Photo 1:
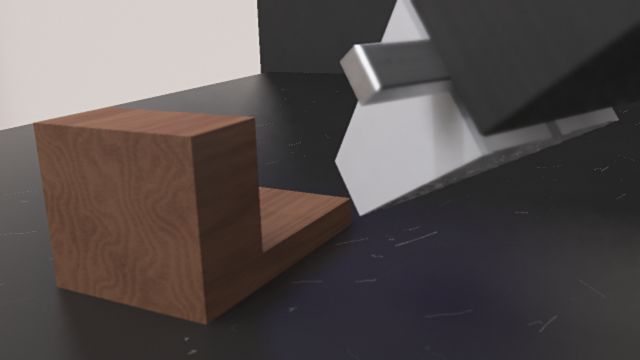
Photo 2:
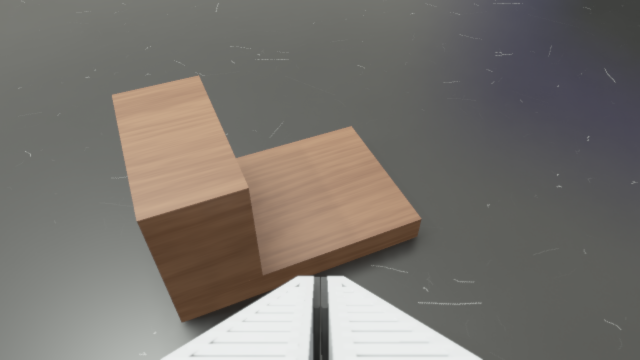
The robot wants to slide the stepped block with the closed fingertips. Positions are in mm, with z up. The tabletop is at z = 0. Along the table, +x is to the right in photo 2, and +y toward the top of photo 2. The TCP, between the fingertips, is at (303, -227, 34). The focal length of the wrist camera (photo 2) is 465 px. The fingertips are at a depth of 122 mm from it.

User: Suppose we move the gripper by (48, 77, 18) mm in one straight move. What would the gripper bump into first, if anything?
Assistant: Nothing

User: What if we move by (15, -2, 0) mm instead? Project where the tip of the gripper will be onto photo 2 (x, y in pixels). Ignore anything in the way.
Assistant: (380, 316)

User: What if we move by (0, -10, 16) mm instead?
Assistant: (321, 314)
